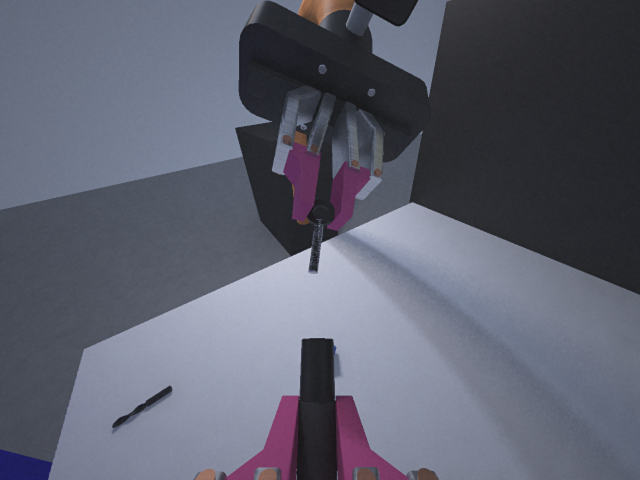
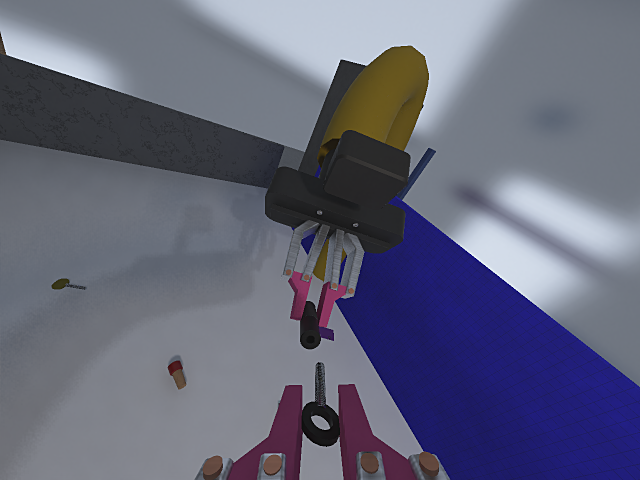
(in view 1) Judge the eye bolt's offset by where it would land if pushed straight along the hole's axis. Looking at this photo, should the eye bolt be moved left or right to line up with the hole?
It should be moved right.
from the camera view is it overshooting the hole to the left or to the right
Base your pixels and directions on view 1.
to the left
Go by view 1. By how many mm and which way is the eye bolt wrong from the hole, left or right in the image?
2.5 mm left
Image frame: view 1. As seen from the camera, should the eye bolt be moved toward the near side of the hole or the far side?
far
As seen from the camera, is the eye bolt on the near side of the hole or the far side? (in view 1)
near
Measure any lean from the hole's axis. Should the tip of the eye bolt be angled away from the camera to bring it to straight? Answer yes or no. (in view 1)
no
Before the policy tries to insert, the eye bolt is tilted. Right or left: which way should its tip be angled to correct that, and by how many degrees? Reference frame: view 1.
Right, 6.2 degrees
